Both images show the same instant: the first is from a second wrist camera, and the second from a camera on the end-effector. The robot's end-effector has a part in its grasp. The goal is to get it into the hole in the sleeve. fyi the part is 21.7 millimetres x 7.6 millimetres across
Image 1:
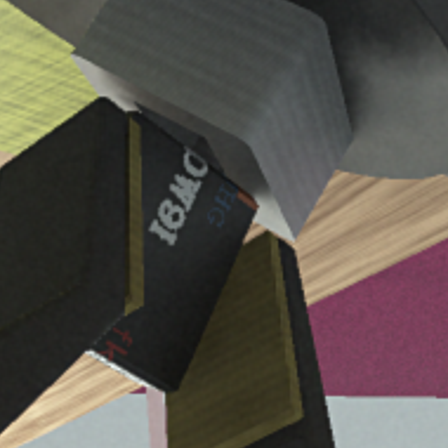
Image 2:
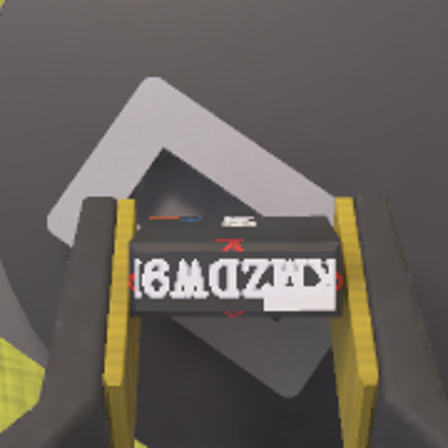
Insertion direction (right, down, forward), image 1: [0.53, -0.81, 0.24]
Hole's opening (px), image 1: [190, 155]

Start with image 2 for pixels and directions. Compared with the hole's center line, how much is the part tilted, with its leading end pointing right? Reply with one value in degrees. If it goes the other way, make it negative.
+2.2
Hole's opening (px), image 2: [219, 233]
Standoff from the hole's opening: 0.09 cm

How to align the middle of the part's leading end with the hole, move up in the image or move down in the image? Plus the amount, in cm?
Up, 0.15 cm

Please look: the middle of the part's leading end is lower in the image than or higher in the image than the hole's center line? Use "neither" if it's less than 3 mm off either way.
neither

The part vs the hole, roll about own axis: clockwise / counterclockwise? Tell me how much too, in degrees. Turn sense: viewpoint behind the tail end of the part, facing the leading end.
Counterclockwise, 35.0°
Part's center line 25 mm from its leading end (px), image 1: [89, 349]
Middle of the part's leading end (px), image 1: [181, 153]
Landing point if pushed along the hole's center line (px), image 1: [185, 147]
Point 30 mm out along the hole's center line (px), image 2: [222, 231]
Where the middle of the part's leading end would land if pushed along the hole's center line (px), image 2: [237, 246]
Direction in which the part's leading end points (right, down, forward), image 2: [0.05, 0.01, 1.00]
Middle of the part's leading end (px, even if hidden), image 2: [238, 246]
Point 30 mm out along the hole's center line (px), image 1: [56, 373]

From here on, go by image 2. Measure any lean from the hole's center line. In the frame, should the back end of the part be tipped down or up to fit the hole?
up

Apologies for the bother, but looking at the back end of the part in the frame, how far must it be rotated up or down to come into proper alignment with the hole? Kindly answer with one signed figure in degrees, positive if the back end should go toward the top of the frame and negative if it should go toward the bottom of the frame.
+7.7°
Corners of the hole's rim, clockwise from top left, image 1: [132, 100], [205, 137], [242, 204], [178, 170]
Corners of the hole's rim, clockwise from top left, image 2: [163, 146], [321, 256], [277, 322], [118, 211]
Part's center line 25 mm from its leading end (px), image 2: [234, 280]

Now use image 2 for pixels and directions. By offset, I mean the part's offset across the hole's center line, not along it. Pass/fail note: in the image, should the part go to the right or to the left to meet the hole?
To the left

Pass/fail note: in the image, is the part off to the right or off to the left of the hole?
Off to the right

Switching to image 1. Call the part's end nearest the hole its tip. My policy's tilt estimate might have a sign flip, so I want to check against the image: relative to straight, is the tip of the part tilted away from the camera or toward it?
The tip is tilted away from the camera.
